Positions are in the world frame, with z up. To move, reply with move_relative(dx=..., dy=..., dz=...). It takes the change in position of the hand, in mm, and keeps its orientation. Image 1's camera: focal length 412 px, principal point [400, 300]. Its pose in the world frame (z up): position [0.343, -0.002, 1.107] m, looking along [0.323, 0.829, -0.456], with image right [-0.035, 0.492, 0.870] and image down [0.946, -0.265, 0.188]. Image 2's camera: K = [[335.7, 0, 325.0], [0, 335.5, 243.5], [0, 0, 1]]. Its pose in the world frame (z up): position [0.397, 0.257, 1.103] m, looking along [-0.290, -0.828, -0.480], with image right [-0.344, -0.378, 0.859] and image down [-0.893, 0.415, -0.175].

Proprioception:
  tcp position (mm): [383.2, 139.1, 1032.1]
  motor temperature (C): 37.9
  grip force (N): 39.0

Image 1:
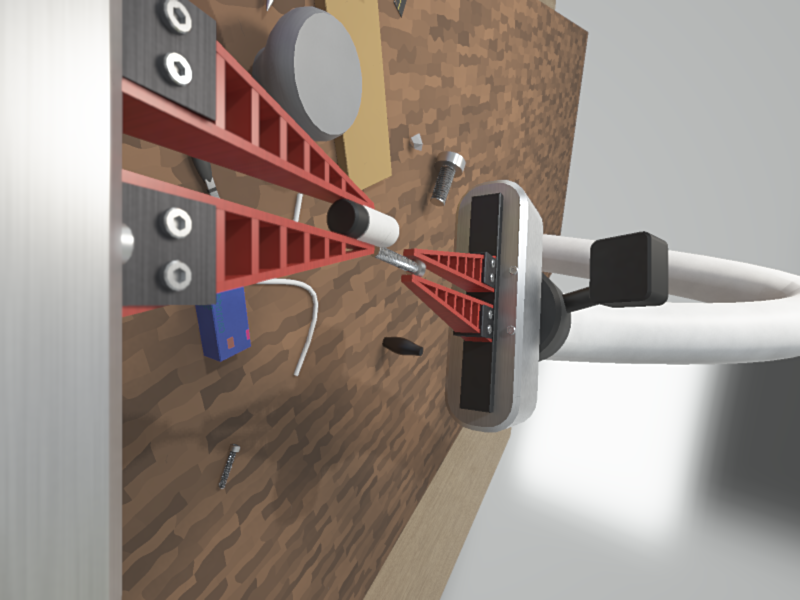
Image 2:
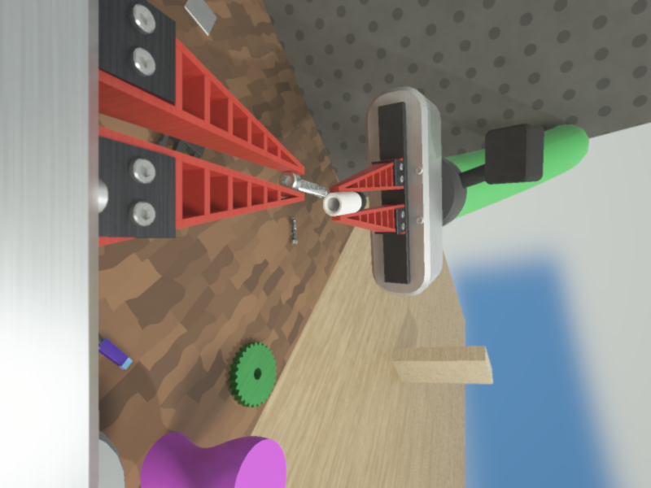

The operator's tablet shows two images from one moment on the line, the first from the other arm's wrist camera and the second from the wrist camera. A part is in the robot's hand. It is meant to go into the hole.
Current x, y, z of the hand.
[383.2, 139.1, 1032.1]
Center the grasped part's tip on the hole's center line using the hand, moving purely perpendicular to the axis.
move_relative(dx=-6.3, dy=2.0, dz=3.2)
